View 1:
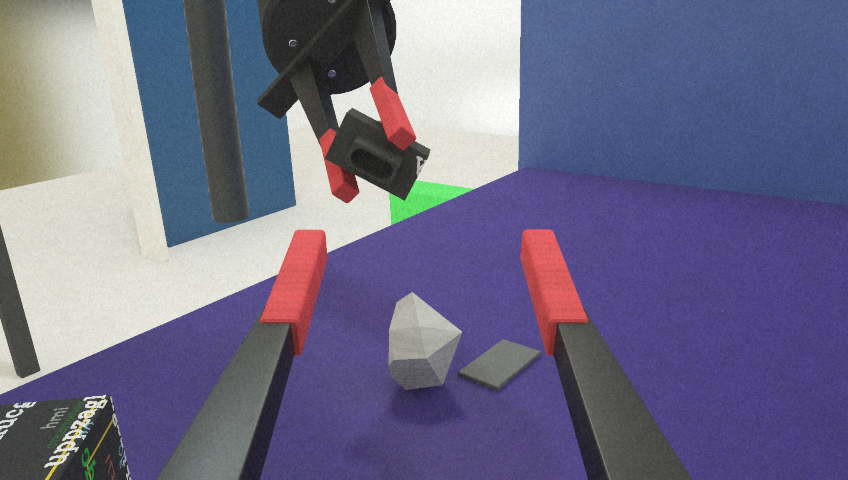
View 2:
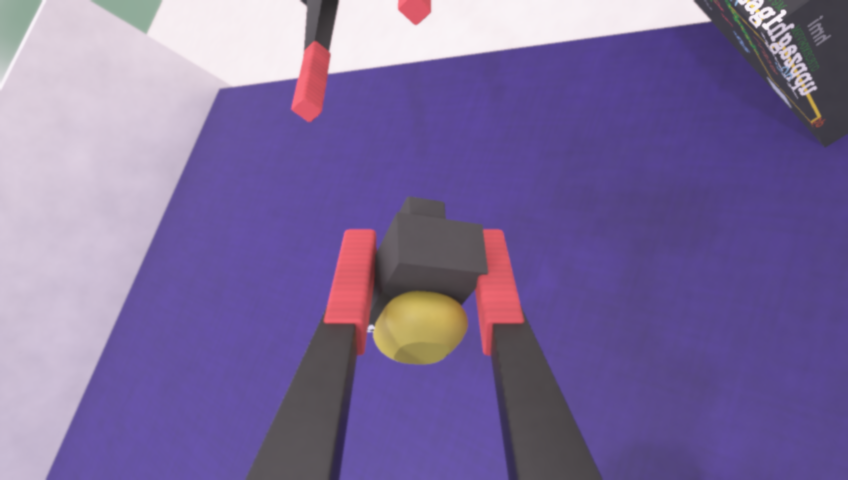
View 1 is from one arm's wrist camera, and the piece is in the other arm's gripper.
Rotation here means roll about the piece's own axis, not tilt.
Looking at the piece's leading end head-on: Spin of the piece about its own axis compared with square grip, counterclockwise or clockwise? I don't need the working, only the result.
Counterclockwise
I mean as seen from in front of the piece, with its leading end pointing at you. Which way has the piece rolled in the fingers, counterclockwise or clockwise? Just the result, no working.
Counterclockwise
